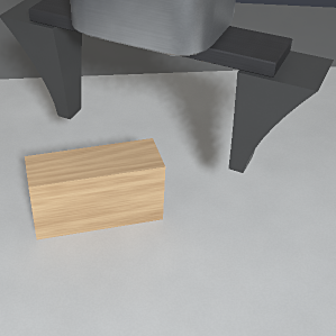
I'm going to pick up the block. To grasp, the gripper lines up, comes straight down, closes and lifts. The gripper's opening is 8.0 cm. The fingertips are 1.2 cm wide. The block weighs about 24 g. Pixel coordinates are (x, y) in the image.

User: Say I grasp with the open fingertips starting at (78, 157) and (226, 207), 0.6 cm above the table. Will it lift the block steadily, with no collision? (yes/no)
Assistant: no
